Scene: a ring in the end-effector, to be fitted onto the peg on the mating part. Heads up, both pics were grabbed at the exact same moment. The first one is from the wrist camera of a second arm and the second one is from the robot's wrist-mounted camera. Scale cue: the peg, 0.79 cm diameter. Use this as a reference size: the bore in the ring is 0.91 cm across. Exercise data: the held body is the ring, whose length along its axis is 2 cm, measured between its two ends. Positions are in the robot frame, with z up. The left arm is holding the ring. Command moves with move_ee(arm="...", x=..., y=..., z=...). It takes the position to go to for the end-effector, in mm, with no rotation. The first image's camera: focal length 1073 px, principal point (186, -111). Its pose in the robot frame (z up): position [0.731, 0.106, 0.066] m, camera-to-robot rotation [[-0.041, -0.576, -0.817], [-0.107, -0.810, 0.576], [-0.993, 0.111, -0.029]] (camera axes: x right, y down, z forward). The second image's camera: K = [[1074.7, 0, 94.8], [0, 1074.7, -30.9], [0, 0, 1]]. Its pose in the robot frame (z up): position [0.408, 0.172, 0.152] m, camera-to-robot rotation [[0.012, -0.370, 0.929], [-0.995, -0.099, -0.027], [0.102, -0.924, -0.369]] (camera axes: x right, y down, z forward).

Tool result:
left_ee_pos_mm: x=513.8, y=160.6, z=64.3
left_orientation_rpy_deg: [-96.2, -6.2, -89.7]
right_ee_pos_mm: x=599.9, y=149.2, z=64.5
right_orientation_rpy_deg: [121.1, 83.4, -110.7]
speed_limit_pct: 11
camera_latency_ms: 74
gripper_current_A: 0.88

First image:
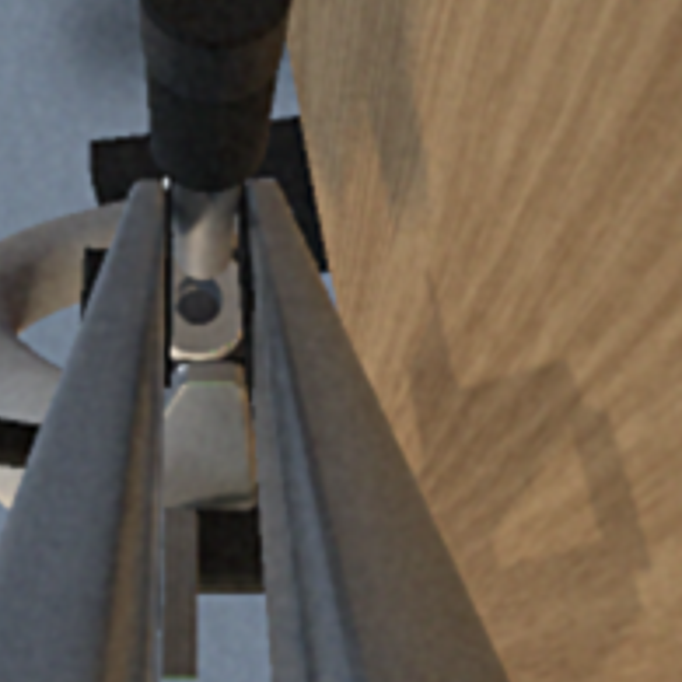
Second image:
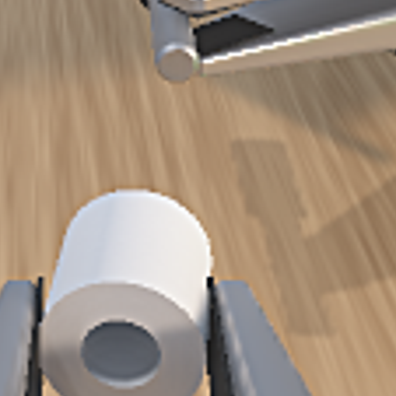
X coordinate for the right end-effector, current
599.9
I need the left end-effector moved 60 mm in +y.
move_ee(arm="left", x=513.8, y=220.6, z=64.3)
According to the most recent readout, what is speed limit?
11%
